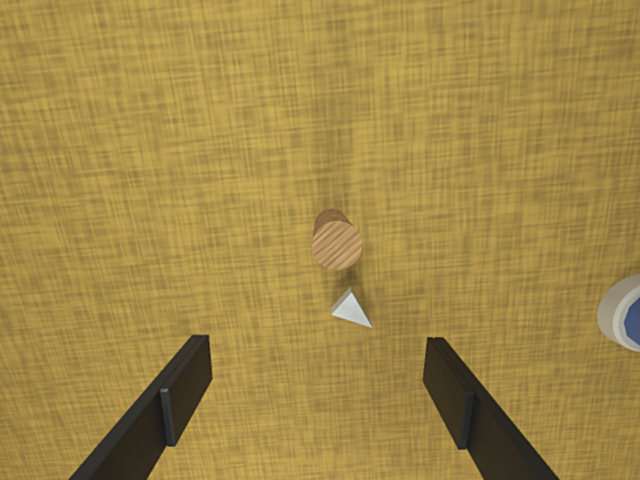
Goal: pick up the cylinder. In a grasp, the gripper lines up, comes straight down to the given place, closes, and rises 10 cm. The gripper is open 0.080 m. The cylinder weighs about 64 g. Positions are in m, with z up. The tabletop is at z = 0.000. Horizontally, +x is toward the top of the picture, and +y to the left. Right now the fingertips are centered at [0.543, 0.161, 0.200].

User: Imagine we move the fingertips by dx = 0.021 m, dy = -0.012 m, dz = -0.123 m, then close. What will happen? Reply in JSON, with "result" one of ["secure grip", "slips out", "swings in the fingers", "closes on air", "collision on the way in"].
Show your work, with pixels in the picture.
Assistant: Open fingertips: [285, 237] and [382, 238]
Their height above the table: 0.077 m
Way in: clear.
The fingers overlap it by 0.027 m from their tips.
Width at the pads: 0.035 m
Once gripped, the pads press on it head-on.
Weight: about 64 g
Center of mass: [333, 232], 0.001 m horizontally from the middle of where it's gripped
The pads can hold that.
Answer: {"result": "secure grip"}

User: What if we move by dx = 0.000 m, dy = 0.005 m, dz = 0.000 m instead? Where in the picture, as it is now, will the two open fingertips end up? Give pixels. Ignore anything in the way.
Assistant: [197, 356] and [410, 359]

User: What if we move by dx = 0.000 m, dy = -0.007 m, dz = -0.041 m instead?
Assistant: [256, 306] and [407, 308]

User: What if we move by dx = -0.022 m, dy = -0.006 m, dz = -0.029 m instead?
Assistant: [250, 358] and [408, 359]

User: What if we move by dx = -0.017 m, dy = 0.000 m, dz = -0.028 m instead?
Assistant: [237, 351] and [399, 352]
